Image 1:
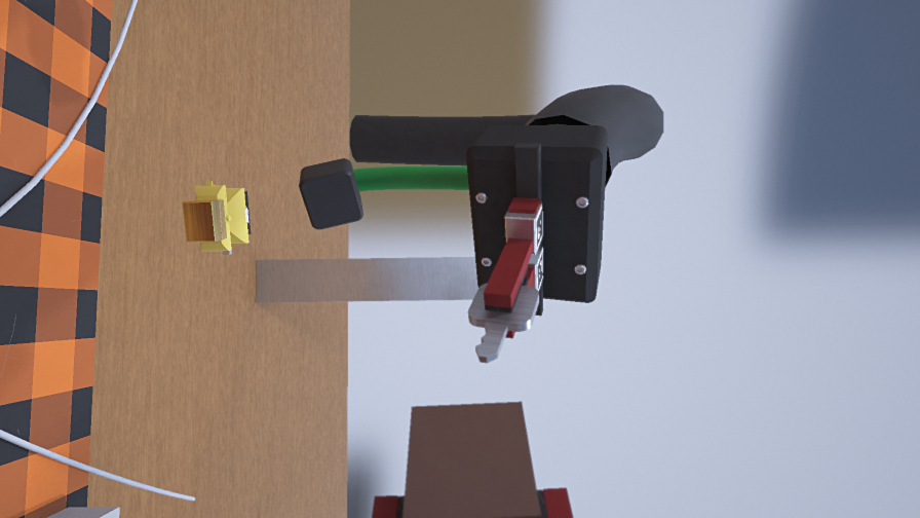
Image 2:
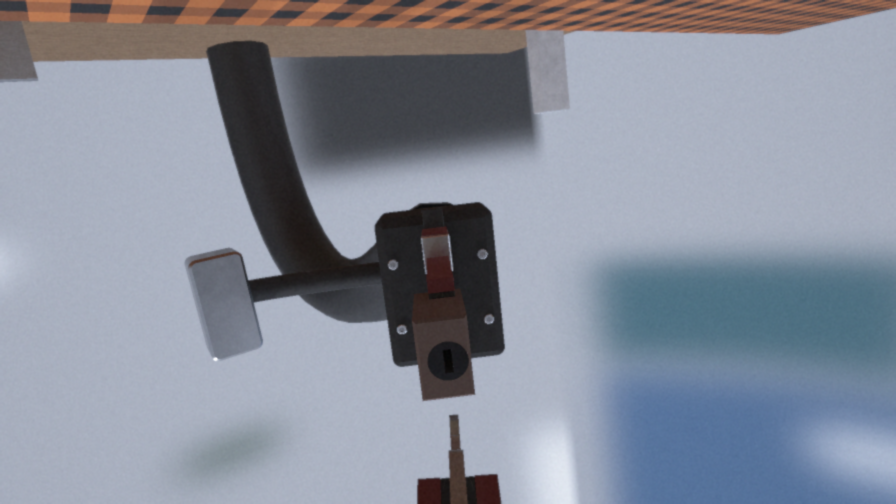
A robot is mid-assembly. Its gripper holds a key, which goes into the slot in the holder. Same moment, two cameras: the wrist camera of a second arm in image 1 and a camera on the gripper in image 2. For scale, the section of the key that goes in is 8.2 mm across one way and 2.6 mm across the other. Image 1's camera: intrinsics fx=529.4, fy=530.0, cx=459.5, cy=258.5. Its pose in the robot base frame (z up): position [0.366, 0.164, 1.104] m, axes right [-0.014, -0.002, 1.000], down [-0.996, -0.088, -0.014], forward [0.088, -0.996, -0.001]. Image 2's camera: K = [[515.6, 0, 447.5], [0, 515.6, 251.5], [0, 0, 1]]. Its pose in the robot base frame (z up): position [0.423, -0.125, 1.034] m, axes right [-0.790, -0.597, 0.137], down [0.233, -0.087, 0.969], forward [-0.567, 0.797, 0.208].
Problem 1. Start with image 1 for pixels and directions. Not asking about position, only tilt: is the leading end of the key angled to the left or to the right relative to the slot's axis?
left
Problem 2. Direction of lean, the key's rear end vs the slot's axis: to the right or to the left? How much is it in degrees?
19° right
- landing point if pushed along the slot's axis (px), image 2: (449, 375)
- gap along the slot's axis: 2.87 cm
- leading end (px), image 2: (453, 417)
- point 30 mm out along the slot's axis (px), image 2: (452, 403)
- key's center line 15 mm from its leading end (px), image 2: (456, 461)
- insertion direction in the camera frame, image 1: [0.02, 0.49, -0.87]
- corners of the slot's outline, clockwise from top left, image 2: (442, 349), (451, 348), (453, 372), (445, 373)
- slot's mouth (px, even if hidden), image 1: (470, 428)
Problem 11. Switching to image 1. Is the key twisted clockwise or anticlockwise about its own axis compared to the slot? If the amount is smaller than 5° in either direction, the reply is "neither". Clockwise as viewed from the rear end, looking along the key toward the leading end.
neither
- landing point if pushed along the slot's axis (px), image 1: (489, 427)
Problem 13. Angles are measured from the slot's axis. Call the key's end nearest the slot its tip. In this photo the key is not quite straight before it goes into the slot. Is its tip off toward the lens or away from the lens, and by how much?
Away from the lens, 2°
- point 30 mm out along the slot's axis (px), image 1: (466, 358)
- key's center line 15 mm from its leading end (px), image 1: (494, 331)
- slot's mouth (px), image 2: (448, 361)
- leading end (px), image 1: (483, 359)
